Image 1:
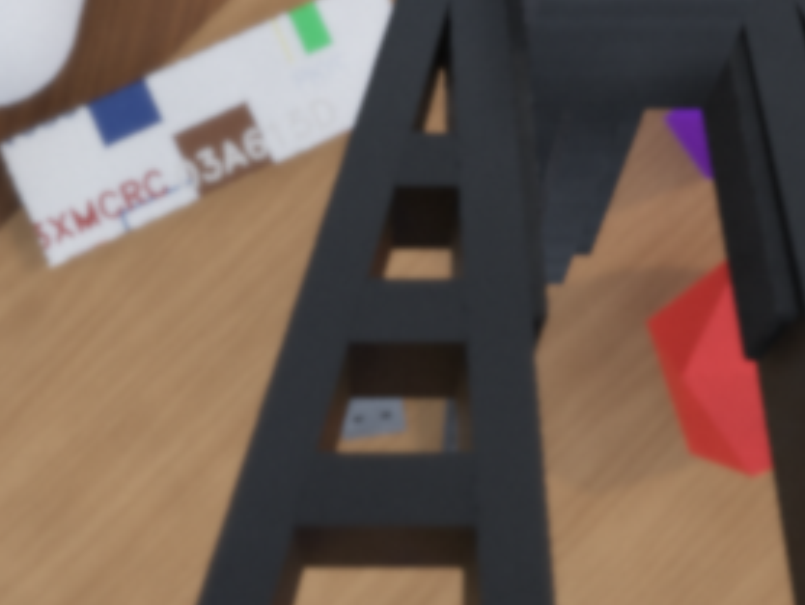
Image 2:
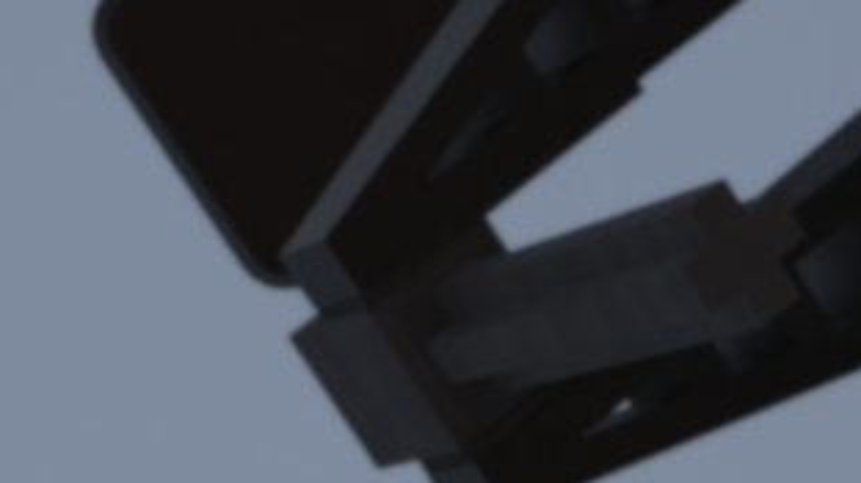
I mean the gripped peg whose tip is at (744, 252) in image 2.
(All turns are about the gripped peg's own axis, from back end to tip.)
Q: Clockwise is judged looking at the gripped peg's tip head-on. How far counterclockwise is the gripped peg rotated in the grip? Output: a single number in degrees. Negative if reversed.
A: 0.0
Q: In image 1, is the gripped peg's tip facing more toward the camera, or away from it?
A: away
